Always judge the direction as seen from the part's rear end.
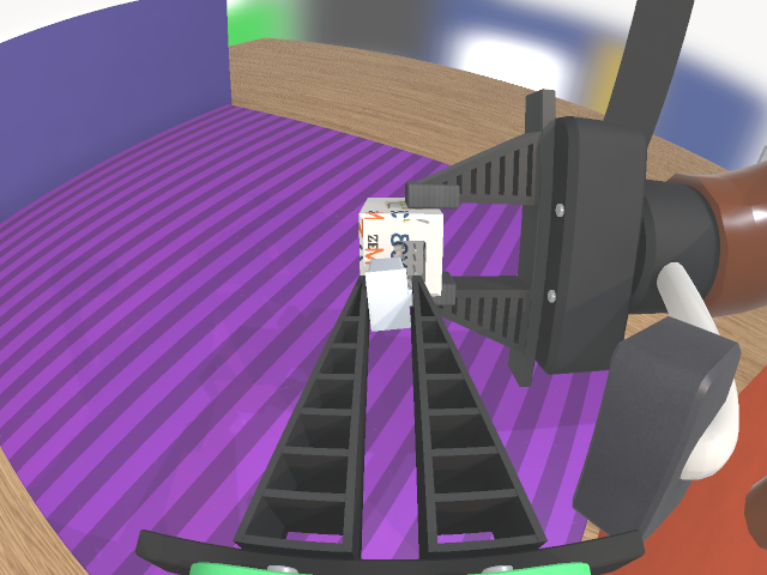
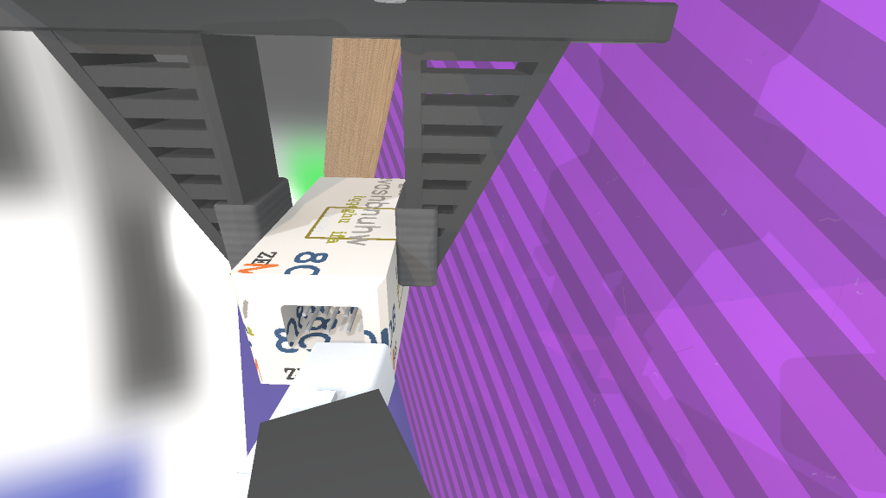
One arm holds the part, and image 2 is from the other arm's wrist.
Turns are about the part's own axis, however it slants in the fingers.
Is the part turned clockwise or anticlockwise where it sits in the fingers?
anticlockwise
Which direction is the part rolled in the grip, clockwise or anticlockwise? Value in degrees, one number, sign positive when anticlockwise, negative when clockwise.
5
